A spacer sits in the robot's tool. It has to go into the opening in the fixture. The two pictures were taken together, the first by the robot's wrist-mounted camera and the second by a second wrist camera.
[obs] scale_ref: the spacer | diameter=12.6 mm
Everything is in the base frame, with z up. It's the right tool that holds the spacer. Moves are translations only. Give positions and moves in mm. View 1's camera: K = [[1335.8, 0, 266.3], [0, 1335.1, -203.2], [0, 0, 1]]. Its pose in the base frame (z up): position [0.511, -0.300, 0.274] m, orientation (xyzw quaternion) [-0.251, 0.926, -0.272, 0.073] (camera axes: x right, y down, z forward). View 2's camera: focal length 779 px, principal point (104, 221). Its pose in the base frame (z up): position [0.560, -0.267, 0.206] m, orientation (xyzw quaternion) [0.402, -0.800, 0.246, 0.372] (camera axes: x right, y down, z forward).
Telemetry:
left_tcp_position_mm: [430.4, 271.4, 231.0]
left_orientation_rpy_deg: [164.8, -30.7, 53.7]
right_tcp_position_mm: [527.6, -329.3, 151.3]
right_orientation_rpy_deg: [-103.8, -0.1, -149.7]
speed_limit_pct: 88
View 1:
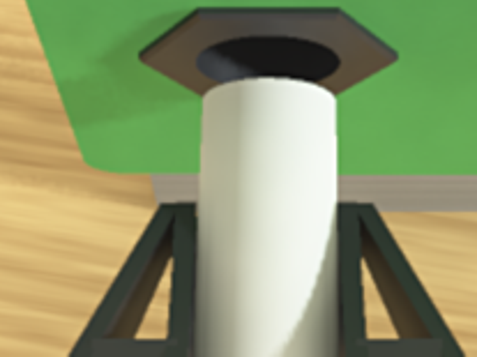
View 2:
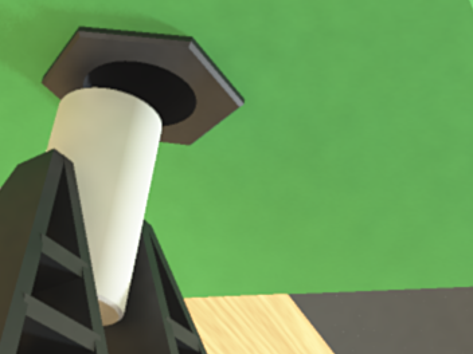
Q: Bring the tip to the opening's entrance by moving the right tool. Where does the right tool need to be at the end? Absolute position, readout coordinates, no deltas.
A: [528.9, -331.3, 155.2]

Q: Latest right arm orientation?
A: [-103.8, -0.1, -149.7]
